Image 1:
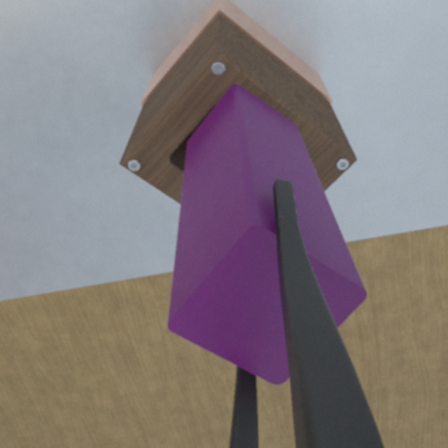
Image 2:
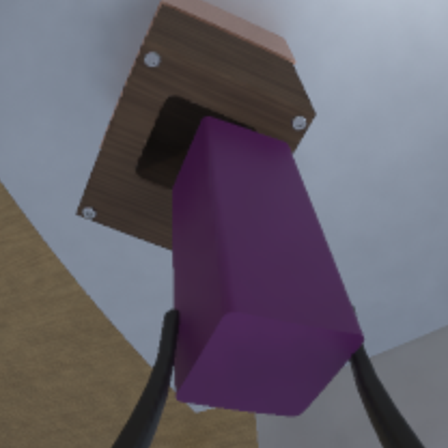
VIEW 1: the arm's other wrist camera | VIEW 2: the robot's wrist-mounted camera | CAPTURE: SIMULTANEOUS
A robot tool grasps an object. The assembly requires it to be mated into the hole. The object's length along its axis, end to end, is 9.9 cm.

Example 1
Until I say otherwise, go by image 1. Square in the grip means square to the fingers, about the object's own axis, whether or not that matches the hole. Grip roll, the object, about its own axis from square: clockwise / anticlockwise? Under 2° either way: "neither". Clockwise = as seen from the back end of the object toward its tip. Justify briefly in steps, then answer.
Across its tip, its midline runs from [209, 113] to [274, 157]
Square in the fingers, that would run from [201, 129] to [282, 142]
So it's rolled about 26° clockwise
Answer: clockwise
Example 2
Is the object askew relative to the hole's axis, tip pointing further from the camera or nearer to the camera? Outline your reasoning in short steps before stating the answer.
If it were straight, the object would be seen about 29° from end-on
It's seen about 26° from end-on
Its back end leans 29 - 26 = 3° nearer to the camera, so its tip points further from the camera
Answer: further
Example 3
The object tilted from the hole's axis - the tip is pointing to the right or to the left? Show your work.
Tip at [242, 135]
50 mm back along its center line: [251, 198]
If it were straight, that would be at [246, 205]
The difference has a component of 5.5 px to the right
At about 2.87 px/mm, that's 5.5 / 2.87 = 1.9 mm
Its back end leans asin(1.9 / 50) = 2° that way, so its tip points to the left
Answer: left
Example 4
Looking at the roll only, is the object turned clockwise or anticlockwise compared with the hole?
anticlockwise
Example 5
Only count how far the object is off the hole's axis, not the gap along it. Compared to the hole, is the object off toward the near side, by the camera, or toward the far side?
Toward the near side, 12.5 mm.
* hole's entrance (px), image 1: [226, 154]
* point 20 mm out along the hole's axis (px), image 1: [226, 179]
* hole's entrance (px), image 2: [195, 154]
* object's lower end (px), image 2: [230, 168]
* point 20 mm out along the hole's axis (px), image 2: [193, 179]
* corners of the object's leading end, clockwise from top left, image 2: [204, 114], [291, 144], [253, 216], [170, 192]
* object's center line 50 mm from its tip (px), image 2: [244, 248]
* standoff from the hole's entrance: 5.0 mm
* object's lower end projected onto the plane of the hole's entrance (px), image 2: [229, 162]
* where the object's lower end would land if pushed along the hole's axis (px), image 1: [242, 130]
